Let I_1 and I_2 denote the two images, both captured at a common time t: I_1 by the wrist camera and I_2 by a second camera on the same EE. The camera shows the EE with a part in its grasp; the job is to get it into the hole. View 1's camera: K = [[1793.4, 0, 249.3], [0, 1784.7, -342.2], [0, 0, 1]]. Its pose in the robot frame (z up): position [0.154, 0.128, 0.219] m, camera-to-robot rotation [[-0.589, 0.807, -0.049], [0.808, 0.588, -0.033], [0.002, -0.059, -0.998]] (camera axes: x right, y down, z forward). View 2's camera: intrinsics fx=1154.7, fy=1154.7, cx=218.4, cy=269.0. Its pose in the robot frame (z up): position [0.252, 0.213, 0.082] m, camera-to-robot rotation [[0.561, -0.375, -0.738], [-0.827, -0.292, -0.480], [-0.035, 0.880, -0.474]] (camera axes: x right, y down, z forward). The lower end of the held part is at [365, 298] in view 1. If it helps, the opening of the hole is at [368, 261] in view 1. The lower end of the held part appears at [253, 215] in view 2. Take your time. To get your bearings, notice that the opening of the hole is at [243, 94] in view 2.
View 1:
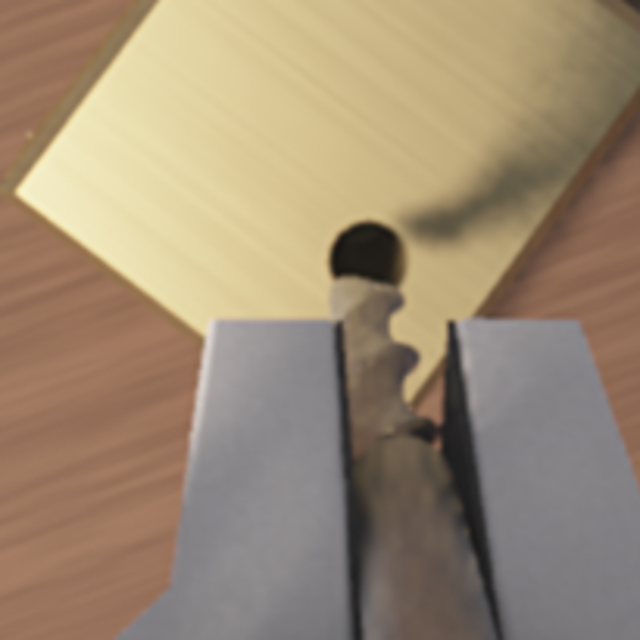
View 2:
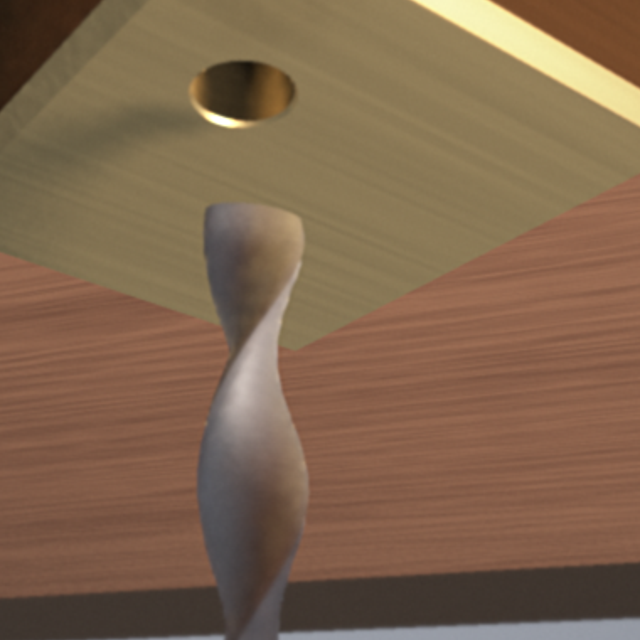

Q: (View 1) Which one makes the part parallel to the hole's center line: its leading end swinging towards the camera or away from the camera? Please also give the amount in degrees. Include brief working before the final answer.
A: Leading end at [365, 298]
50 mm back along its center line: [400, 481]
If it were straight, that would be at [412, 504]
The difference has a component of 25.0 px towards the camera
At about 14.1 px/mm, that's 25.0 / 14.1 = 1.8 mm
Its rear end leans asin(1.8 / 50) = 2° that way, so its leading end points away from the camera
So: Towards, 2 deg
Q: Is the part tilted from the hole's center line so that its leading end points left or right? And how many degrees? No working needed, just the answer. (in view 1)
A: Right, 1 deg
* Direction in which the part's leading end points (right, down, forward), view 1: [0.01, 0.09, 1.00]
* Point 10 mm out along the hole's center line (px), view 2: [240, 199]
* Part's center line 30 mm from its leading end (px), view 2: [252, 621]
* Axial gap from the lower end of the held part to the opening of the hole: 11.7 mm
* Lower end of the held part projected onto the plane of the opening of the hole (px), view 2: [256, 92]
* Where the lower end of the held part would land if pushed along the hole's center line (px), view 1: [358, 265]
